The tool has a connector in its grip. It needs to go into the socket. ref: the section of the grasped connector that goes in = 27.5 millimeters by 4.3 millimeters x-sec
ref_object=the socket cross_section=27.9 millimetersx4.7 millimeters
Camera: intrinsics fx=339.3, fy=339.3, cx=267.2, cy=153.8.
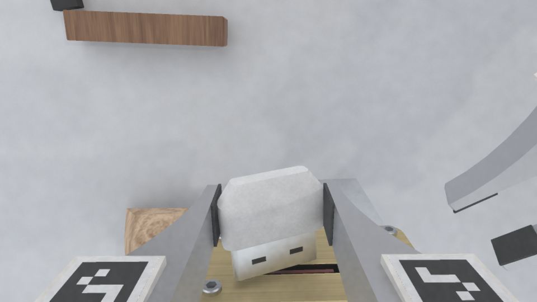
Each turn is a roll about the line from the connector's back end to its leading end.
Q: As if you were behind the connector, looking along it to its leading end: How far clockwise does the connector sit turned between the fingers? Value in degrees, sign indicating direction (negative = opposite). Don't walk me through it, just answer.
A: -19
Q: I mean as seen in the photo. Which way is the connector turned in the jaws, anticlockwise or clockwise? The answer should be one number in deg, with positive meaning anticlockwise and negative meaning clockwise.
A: +19
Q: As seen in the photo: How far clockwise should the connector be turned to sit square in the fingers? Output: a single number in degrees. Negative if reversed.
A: +19
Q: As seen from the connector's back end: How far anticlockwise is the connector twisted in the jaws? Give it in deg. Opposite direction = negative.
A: +19
